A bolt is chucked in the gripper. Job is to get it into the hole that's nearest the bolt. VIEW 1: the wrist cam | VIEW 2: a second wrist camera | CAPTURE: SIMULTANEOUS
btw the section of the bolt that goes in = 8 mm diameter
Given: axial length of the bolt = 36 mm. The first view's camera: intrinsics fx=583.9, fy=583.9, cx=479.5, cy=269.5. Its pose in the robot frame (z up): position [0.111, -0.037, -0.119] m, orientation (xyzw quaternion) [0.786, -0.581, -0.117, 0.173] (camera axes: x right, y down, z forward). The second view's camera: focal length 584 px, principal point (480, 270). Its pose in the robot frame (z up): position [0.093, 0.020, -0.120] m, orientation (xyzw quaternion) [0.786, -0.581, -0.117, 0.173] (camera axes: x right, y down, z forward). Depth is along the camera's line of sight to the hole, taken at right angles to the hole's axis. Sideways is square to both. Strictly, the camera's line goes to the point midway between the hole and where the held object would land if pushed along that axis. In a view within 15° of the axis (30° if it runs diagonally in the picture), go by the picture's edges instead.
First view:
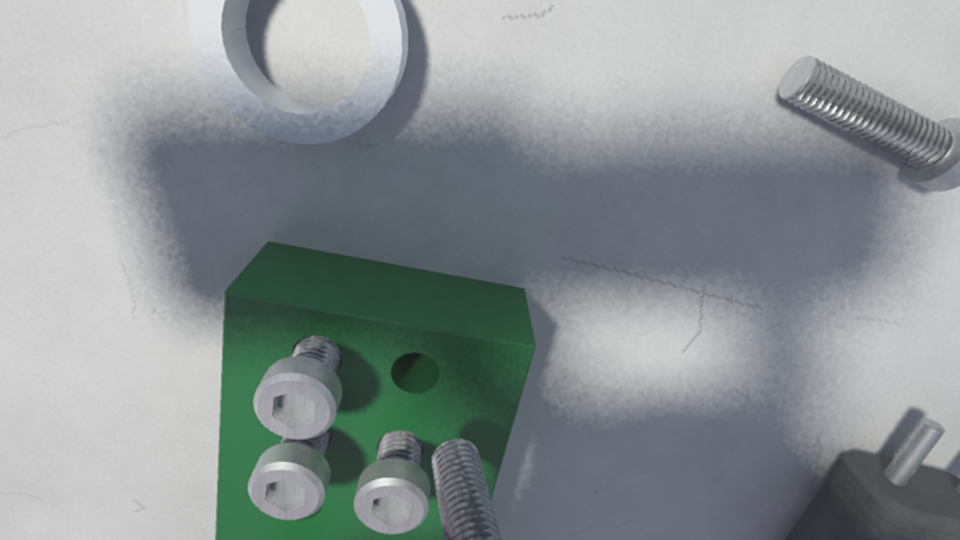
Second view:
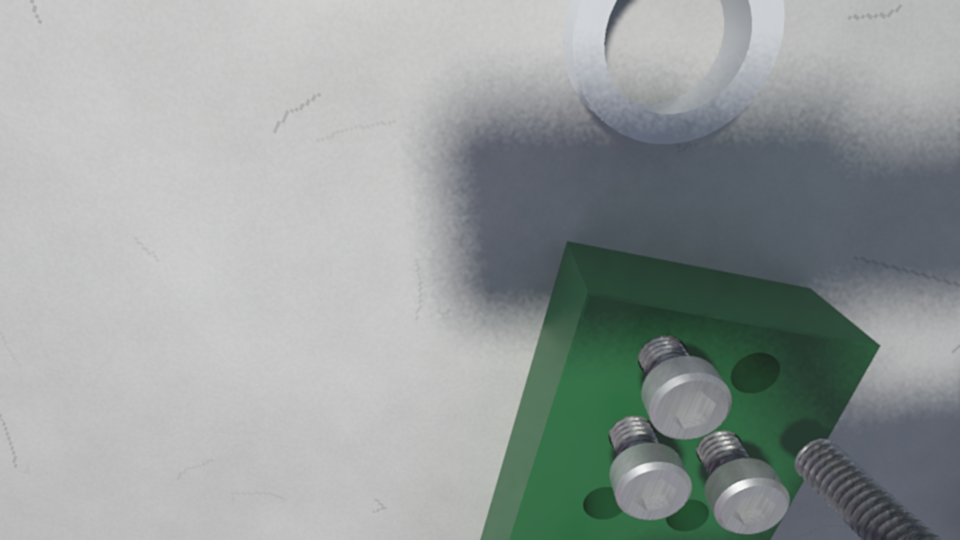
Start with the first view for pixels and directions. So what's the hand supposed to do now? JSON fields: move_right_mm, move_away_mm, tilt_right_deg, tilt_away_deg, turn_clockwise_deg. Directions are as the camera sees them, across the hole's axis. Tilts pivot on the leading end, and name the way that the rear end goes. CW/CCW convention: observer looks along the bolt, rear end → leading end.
{"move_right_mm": -8.0, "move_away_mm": -8.7, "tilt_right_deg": -9, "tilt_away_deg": 2, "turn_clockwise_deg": 0}

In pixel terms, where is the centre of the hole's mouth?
(415, 373)

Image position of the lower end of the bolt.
(454, 456)

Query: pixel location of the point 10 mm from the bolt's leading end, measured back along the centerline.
(464, 501)

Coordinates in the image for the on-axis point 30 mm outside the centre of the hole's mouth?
(395, 505)

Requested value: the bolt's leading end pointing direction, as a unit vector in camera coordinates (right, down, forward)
[-0.18, -0.39, 0.90]

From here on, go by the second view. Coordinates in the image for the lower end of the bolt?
(814, 456)

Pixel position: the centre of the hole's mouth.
(755, 373)

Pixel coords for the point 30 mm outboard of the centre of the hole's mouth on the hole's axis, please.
(858, 505)

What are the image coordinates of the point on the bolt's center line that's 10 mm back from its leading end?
(861, 501)

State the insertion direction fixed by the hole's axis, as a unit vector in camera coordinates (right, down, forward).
[-0.02, -0.41, 0.91]

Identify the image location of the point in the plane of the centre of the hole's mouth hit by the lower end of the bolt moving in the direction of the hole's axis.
(783, 416)

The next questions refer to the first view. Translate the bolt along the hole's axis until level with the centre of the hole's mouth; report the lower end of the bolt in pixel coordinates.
(456, 416)
